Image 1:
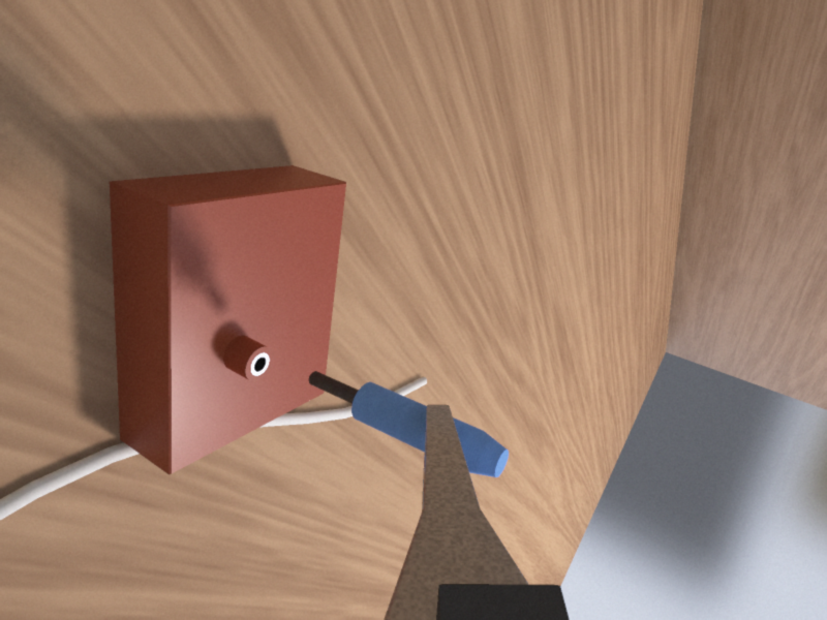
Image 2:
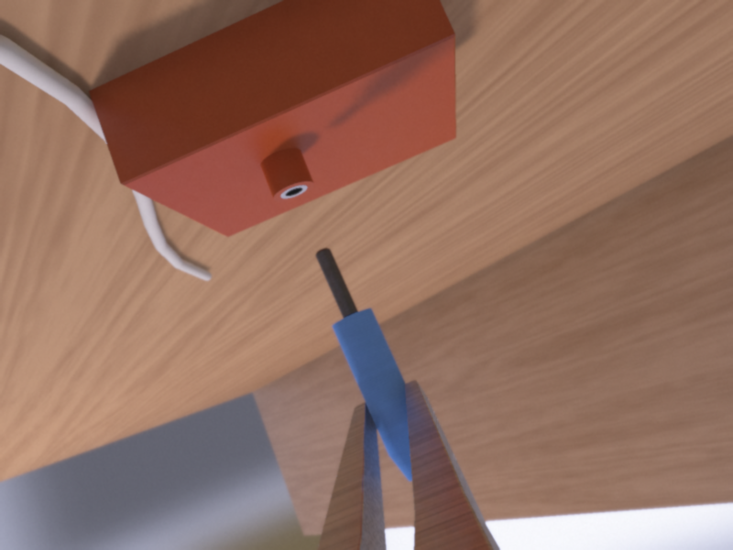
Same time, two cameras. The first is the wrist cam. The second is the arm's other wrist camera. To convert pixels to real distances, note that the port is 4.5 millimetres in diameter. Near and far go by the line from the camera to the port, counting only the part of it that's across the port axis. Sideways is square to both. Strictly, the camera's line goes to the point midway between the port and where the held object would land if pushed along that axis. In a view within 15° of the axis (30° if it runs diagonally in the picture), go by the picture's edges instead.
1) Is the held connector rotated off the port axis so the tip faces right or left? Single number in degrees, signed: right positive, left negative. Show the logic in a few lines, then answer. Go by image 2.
Tip at (321, 250)
50 mm back along its center line: (407, 442)
If it were straight, that would be at (398, 446)
The difference has a component of 9.8 px right
At about 4.32 px/mm, that's 9.8 / 4.32 = 2.3 mm
Its back end leans asin(2.3 / 50) = 3° that way, so its tip points left
=> -3

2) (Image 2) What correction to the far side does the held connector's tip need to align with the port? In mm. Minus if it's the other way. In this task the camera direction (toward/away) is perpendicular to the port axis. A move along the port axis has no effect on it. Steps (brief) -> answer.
Image 2: tip at (321, 250), port at (294, 191)
Image 1: tip at (312, 377), port at (260, 364)
Let g be the gap along the axis, d the offset away from image 2's camera, and s the offset to the right in image 2
s ≈ 1.1 mm
In image 2 it looks 15.6 mm out along the axis: 0.95 g + 0.32 d = 15.6
In image 1 it looks -3.5 mm across the axis (down is positive): -0.5 d - 0.86 s = -3.5
Solving: g = 14.7 mm, d = 5.1 mm
=> -5.1

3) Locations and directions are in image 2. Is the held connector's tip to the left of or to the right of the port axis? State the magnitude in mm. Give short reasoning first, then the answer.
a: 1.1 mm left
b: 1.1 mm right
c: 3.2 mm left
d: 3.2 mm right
Tip at (321, 250), port at (294, 191)
Gap along the axis ≈ 14.7 mm
Pushed straight in, it lands at (300, 196)
Its miss has a component of 4.6 px right
Scale that way ≈ 4.1 px/mm
Offset = 4.6 / 4.1 = 1.1 mm
=> b
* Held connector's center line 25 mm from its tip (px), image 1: (385, 410)
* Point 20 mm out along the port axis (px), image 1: (313, 392)
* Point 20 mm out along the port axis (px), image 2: (323, 267)
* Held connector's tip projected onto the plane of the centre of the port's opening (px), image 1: (273, 357)
